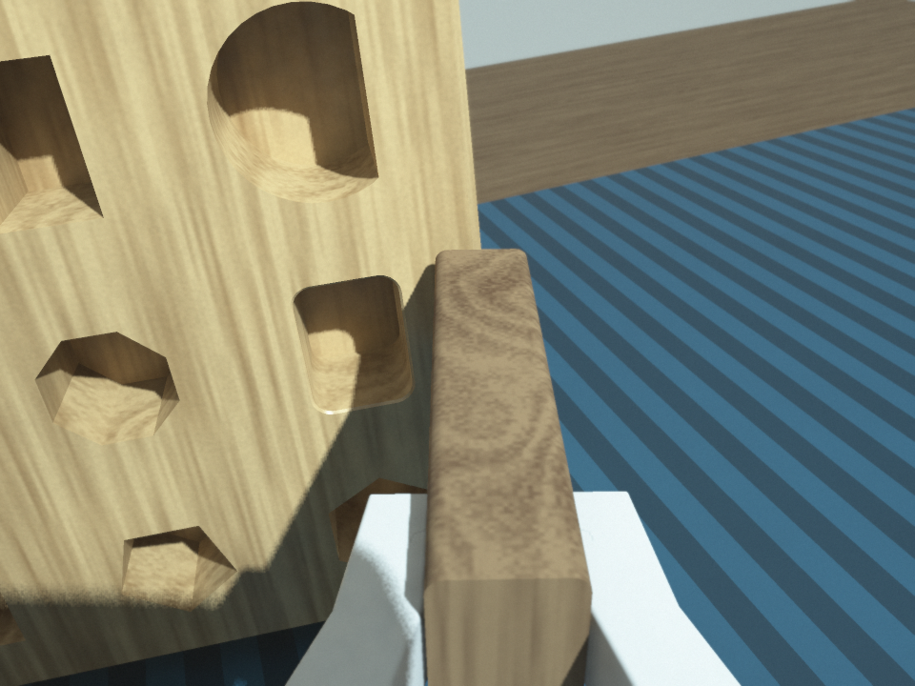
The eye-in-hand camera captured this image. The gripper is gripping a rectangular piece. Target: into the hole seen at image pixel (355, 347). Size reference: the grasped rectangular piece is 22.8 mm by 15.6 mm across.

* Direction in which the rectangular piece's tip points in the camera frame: [-0.01, -0.50, 0.87]
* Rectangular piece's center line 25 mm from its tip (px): [486, 387]

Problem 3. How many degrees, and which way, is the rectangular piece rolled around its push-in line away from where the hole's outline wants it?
5° clockwise.
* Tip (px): [481, 309]
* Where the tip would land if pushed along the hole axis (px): [475, 296]
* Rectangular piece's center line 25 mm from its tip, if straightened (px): [515, 384]

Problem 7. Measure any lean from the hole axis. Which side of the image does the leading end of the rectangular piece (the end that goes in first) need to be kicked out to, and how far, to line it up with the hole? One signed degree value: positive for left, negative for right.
10°

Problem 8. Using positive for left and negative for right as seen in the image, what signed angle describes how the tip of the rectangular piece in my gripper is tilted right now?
-10°
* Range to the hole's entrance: 15.1 cm
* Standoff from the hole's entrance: 5.1 mm

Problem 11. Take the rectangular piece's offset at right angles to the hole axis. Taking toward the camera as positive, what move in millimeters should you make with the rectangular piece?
-3.2 mm

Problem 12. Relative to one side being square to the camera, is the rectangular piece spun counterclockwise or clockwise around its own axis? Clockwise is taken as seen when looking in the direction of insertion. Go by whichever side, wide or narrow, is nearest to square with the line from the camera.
Clockwise
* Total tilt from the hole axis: 10 degrees
